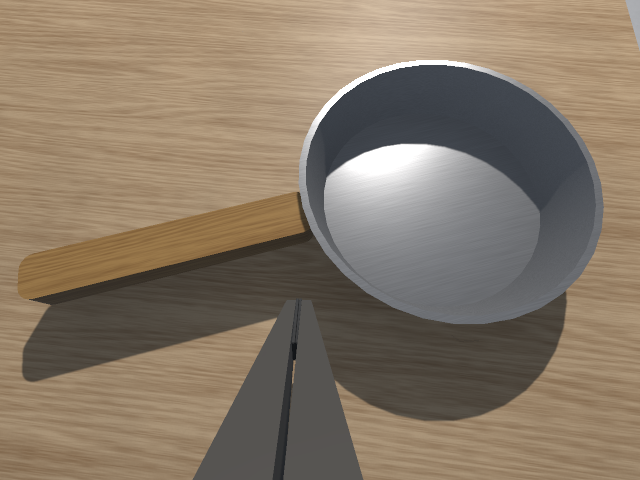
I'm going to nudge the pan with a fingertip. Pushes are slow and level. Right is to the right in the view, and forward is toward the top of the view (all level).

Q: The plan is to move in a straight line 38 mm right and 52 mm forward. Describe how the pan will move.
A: It slides, and turns clockwise by about 5° (seen from above).

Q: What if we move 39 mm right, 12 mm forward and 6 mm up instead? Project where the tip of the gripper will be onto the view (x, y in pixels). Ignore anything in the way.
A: (389, 276)
